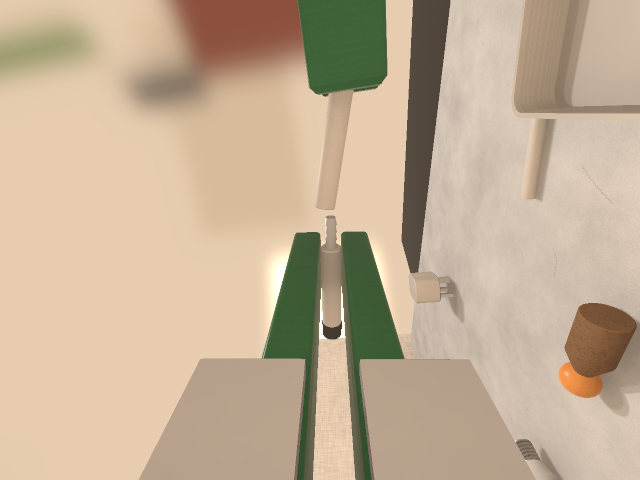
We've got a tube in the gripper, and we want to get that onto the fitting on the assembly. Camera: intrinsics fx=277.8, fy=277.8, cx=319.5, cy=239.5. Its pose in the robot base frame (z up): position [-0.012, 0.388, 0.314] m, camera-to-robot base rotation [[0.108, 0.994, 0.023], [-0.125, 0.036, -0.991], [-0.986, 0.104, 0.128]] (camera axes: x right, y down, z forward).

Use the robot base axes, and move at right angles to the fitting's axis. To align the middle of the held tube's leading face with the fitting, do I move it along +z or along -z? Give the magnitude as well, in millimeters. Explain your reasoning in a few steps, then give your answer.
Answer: Move right ≈ 2.4 mm, along [0.09, -0.10, -0.99]
Move farther from the camera ≈ -0.9 mm, along [-0.41, -0.91, 0.05]
z: 2.4 × -0.99 + -0.9 × 0.05 = -2.4 mm
Answer: -z, 2.4 mm
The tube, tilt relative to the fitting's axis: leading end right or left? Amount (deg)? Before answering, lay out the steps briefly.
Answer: Leading end at (324, 207)
30 mm back along its center line: (336, 125)
If it were straight, that would be at (322, 124)
The difference has a component of 13.8 px right
At about 2.85 px/mm, that's 13.8 / 2.85 = 4.8 mm
Its tail end leans asin(4.8 / 30) = 9° that way, so its leading end points left
Answer: Left, 9 degrees
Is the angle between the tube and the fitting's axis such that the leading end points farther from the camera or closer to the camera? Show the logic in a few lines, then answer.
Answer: If it were straight, the tube would be seen about 71° from end-on
It's seen about 78° from end-on
Its tail end leans 78 - 71 = 7° farther from the camera, so its leading end points closer to the camera
Answer: Closer
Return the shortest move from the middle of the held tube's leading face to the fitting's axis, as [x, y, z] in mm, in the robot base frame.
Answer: [0.6, 0.6, -2.4]
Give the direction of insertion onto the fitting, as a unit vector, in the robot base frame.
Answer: [0.91, -0.40, 0.12]
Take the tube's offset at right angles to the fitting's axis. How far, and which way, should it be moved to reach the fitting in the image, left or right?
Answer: 2.4 mm right
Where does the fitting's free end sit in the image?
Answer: (330, 217)
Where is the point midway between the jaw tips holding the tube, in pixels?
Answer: (349, 91)
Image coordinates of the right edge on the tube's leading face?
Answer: (334, 209)
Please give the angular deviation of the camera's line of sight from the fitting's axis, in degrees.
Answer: 69 degrees
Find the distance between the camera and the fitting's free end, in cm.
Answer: 11.0 cm
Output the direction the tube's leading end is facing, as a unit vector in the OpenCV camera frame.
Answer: [-0.14, 0.94, 0.32]
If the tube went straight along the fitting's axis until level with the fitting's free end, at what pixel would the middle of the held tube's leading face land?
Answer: (324, 216)
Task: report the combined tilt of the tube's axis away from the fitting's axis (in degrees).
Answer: 11 degrees
